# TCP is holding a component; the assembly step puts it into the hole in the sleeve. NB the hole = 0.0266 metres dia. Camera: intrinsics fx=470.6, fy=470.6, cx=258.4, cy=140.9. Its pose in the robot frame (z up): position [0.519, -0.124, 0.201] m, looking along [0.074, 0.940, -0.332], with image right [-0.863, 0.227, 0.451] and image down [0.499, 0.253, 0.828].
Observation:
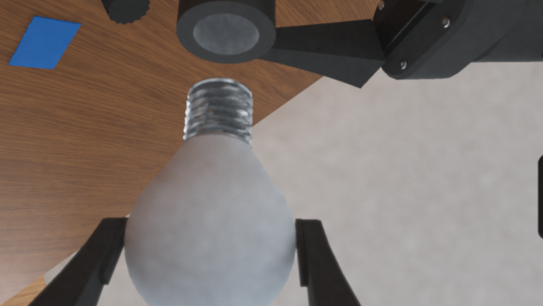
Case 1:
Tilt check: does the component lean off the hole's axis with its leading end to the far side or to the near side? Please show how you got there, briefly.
If it were straight, the component would be seen about 59° from end-on
It's seen about 55° from end-on
Its back end leans 59 - 55 = 4° to the near side, so its leading end points to the far side
Final answer: far side
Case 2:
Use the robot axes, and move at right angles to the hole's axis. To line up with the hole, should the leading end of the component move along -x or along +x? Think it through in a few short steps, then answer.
Move right ≈ 1.2 mm, along [-0.83, 0.31, 0.46]
Move to the far side ≈ -5.6 mm, along [0.36, 0.93, 0.01]
x: 1.2 × -0.83 + -5.6 × 0.36 = -3.0 mm
Final answer: -x
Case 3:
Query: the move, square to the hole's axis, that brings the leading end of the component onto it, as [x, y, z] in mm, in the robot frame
[-3.0, -4.9, 0.5]
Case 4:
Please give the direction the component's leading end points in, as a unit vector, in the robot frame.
[-0.40, 0.25, -0.88]
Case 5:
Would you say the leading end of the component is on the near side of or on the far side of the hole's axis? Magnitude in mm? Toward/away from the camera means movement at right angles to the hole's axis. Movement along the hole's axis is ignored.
5.6 mm to the far side
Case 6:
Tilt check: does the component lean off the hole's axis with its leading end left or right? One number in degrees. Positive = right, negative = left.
1
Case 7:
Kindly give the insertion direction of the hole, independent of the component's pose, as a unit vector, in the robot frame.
[-0.42, 0.17, -0.89]
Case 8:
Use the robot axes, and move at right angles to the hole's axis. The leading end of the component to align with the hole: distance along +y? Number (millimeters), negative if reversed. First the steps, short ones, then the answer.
Move right ≈ 1.2 mm, along [-0.83, 0.31, 0.46]
Move to the far side ≈ -5.6 mm, along [0.36, 0.93, 0.01]
y: 1.2 × 0.31 + -5.6 × 0.93 = -4.8 mm
Final answer: -4.8
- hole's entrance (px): (226, 35)
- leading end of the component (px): (220, 94)
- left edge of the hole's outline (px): (193, 33)
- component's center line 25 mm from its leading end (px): (217, 150)
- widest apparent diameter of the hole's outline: 65 px
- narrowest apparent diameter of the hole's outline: 41 px
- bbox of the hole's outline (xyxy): [193, 13, 258, 54]
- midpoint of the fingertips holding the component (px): (212, 223)
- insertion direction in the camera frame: [0.01, -0.90, 0.43]
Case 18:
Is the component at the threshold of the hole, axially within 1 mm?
no
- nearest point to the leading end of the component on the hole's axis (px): (223, 87)
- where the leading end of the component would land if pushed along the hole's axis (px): (223, 43)
